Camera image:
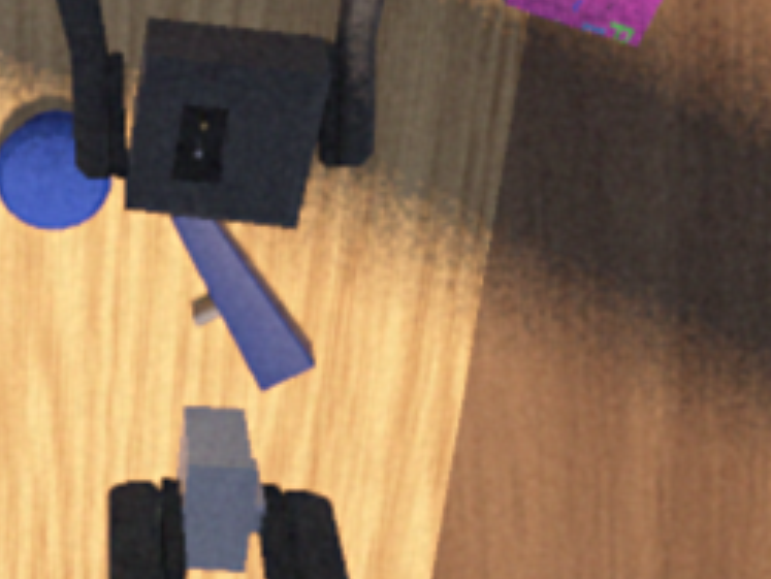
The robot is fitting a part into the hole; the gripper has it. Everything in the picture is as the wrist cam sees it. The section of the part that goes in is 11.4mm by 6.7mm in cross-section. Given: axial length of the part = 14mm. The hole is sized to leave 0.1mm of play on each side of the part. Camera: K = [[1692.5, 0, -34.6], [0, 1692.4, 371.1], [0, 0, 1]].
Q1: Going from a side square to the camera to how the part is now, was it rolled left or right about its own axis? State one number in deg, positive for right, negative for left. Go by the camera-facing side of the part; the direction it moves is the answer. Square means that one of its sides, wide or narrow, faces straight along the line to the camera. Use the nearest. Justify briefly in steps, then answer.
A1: Across its leading end, its midline runs from [179, 448] to [239, 451]
Square to the camera, that would run from [179, 453] to [239, 446]
So it's rolled about 11° right
Final answer: 11

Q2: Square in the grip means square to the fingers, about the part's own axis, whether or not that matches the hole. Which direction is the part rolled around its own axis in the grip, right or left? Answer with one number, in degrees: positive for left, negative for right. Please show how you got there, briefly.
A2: Across its leading end, its midline runs from [179, 448] to [239, 451]
Square in the fingers, that would run from [179, 448] to [239, 451]
So it's rolled about 0°
Final answer: 0

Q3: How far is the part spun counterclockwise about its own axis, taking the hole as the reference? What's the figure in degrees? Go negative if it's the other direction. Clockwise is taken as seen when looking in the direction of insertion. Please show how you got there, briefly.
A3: Across its leading end, its midline runs from [179, 448] to [239, 451]
Matched to the hole, that would run from [179, 446] to [239, 453]
So it's rolled about 4° counterclockwise
Final answer: 4

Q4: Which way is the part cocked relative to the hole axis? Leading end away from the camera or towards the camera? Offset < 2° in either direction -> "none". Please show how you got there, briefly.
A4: Leading end at [209, 449]
10 mm back along its center line: [214, 498]
If it were straight, that would be at [212, 505]
The difference has a component of 6.9 px towards the camera
At about 7.46 px/mm, that's 6.9 / 7.46 = 0.9 mm
Its back end leans asin(0.9 / 10) = 5° that way, so its leading end points away from the camera
Final answer: Away

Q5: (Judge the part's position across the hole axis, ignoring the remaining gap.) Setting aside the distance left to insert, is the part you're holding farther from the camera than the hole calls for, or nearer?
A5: Farther

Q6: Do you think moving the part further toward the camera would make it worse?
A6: No
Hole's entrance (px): [201, 144]
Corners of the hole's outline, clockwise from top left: [183, 103], [234, 109], [219, 184], [170, 179]
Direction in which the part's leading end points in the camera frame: [0.07, -0.47, 0.88]
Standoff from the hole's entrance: 62.6 mm
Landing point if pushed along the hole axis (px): [194, 189]
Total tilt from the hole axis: 6°
